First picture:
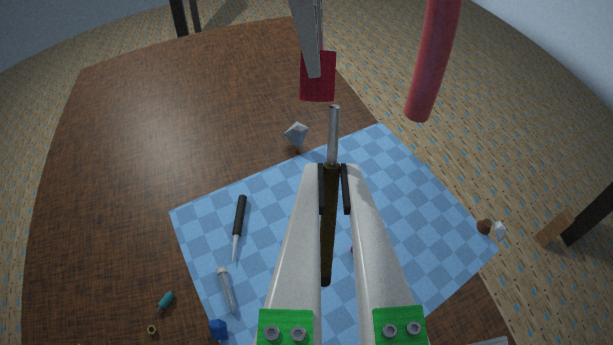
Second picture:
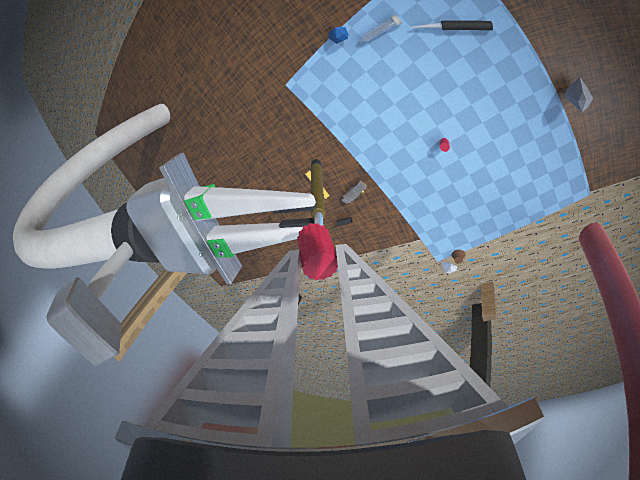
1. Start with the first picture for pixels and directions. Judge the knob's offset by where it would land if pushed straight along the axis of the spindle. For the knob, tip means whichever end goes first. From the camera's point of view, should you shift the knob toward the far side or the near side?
The far side

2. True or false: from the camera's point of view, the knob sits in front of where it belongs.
True

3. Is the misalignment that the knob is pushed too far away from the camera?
No

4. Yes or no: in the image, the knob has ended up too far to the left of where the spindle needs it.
Yes

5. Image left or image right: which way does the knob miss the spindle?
Image left

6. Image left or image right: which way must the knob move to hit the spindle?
Image right

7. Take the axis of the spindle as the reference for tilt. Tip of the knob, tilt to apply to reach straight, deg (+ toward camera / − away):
-8°

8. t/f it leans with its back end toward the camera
false
